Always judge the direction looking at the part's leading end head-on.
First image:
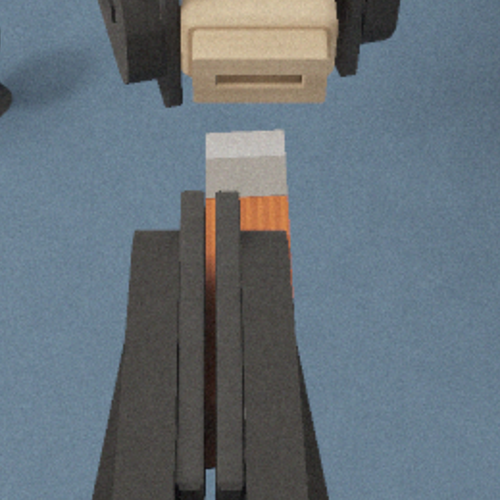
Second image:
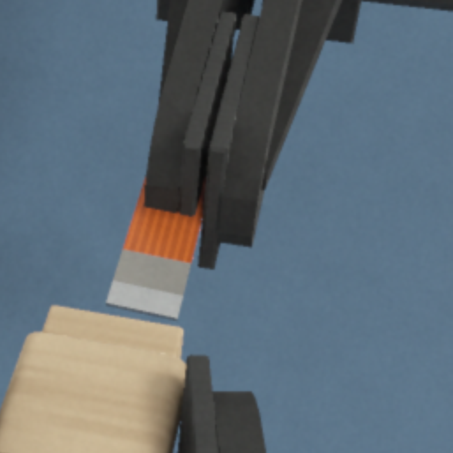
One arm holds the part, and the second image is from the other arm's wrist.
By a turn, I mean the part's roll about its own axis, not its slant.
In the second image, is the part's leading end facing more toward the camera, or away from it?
toward

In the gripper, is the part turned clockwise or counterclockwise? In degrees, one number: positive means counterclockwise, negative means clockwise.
-4
